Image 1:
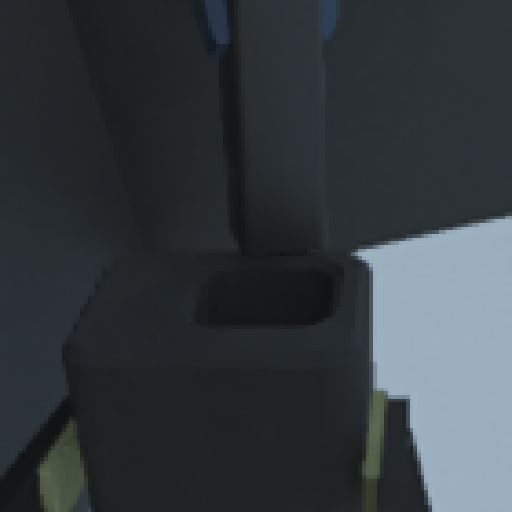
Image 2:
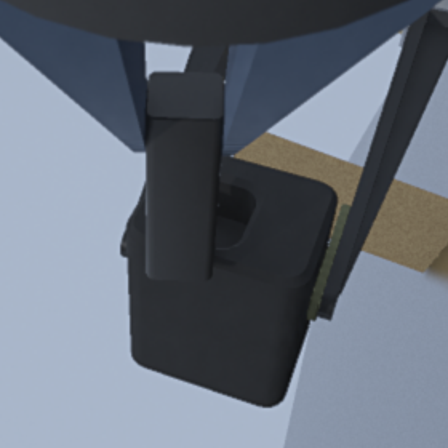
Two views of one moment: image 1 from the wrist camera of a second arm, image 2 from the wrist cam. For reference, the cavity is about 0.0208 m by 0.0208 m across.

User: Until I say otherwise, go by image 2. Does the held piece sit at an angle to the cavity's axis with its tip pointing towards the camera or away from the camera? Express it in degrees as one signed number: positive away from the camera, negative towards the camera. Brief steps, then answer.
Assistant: Tip at [180, 256]
30 mm back along its center line: [183, 154]
If it were straight, that would be at [183, 155]
The difference has a component of 0.8 px away from the camera
At about 3.47 px/mm, that's 0.8 / 3.47 = 0.2 mm
Its tail end leans asin(0.2 / 30) = 0° that way
=> 0

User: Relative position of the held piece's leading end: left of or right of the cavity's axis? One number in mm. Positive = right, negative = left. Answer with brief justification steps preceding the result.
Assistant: Tip at [180, 256], cavity at [207, 205]
Gap along the axis ≈ 0.8 mm
Pushed straight in, it lands at [180, 258]
Its miss has a component of 24.3 px left
Scale that way ≈ 4.38 px/mm
Offset = 24.3 / 4.38 = 5.5 mm
=> -5.5

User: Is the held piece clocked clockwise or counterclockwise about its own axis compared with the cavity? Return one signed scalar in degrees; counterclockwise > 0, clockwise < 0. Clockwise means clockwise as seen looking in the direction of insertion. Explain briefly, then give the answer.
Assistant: Across its tip, its midline runs from [147, 255] to [212, 257]
Matched to the cavity, that would run from [150, 247] to [210, 265]
So it's rolled about 20° counterclockwise
=> 20

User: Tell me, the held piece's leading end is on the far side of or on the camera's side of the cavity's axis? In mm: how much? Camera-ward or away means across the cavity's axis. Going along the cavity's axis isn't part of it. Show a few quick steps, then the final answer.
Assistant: Image 2: tip at [180, 256], cavity at [207, 205]
Image 1: tip at [277, 236], cavity at [264, 289]
Let g be the gap along the axis, d the offset away from image 2's camera, and s the offset to the right in image 2
s ≈ -5.6 mm
In image 2 it looks -11.6 mm out along the axis: 0.7 g + 0.71 d + 0.01 s = -11.6
In image 1 it looks 8.7 mm out along the axis: 0.89 g - 0.45 d - 0.07 s = 8.7
Solving: g = 0.7 mm, d = -17.0 mm
=> 17.0 mm to the camera's side

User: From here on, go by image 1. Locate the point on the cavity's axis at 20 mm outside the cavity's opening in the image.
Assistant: [256, 167]

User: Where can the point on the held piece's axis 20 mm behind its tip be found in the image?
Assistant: [272, 122]

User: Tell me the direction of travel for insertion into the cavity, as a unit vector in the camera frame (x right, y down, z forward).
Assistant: [-0.02, 0.82, 0.57]

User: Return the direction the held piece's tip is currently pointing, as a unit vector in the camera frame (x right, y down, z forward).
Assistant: [-0.02, 0.82, 0.57]

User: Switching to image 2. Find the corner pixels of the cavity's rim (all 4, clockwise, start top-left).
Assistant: [181, 166], [262, 188], [235, 249], [149, 223]

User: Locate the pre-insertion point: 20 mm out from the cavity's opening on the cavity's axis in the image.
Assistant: [211, 141]

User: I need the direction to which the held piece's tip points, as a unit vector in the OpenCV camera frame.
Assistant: [-0.03, 0.69, 0.73]

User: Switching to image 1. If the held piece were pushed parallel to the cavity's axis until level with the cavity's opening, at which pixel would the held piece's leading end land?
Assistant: [277, 240]

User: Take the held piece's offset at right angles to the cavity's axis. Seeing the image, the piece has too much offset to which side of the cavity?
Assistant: The right

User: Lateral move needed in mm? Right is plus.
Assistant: -2.6 mm
